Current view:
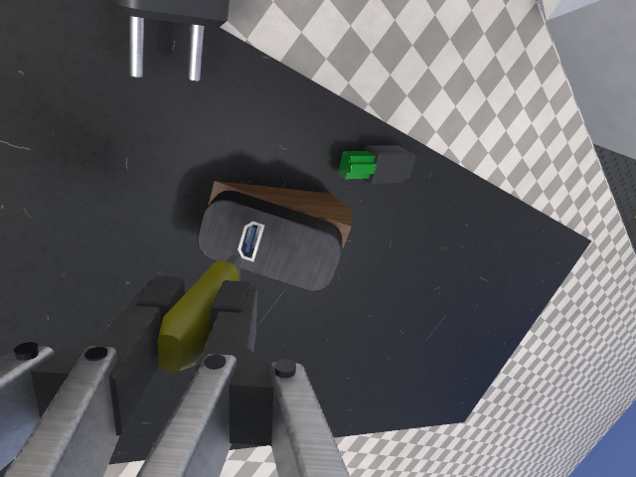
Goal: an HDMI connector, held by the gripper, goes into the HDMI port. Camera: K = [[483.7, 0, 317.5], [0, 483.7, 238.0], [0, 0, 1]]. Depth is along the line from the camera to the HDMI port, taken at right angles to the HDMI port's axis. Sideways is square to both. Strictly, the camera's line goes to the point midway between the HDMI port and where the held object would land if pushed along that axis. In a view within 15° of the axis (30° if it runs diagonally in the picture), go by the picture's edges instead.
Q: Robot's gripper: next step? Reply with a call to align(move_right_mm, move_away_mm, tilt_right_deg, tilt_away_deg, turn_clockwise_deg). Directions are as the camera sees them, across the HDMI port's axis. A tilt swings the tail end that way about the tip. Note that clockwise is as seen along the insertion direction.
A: align(0.1, 0.8, 7, -1, 15)

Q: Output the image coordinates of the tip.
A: (234, 272)

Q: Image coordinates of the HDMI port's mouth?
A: (250, 240)

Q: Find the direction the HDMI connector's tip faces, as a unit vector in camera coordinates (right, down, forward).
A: [0.17, -0.34, 0.93]

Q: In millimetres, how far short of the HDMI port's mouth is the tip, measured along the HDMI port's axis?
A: 31.0 mm

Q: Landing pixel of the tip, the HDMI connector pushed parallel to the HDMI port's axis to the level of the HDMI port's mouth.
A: (250, 239)
